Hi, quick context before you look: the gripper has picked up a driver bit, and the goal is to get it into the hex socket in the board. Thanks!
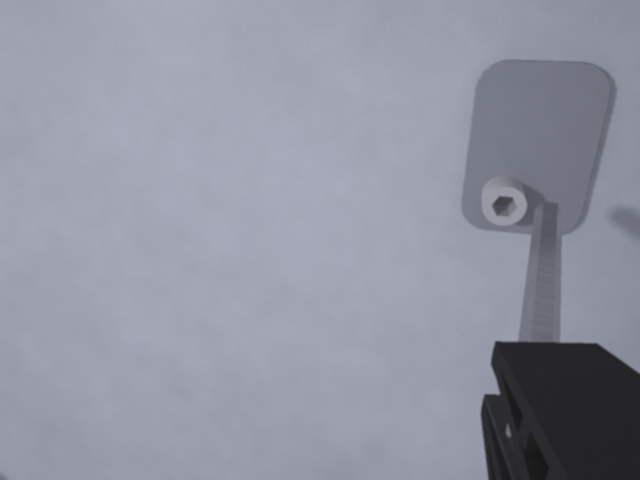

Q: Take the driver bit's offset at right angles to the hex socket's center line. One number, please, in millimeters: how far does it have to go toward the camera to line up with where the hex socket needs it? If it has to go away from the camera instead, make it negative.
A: -4.9 mm
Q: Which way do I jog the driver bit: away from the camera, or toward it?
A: away
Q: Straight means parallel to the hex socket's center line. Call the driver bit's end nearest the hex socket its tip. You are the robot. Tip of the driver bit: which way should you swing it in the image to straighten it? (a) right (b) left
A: b
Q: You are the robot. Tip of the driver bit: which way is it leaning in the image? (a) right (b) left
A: a
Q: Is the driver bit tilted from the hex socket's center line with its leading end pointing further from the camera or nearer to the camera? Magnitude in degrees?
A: Further, 4°
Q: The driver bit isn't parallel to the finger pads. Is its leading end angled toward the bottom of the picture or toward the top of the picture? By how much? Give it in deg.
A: Down, 1°
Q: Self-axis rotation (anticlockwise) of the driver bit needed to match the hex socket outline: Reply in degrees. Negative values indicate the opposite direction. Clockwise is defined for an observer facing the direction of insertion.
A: 1
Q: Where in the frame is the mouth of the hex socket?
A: [504, 206]
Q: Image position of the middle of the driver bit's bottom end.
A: [548, 211]
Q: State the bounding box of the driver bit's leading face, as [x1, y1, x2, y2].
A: [535, 200, 561, 222]
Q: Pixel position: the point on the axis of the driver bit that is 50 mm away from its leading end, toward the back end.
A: [540, 316]
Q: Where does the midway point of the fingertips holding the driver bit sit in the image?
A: [536, 379]
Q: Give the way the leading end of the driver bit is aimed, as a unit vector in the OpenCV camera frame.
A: [0.37, -0.42, 0.83]
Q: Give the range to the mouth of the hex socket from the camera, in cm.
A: 17.2 cm
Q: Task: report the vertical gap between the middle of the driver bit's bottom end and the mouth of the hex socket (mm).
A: 19.9 mm
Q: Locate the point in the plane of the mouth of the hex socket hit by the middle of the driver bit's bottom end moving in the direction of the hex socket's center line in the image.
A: [539, 183]
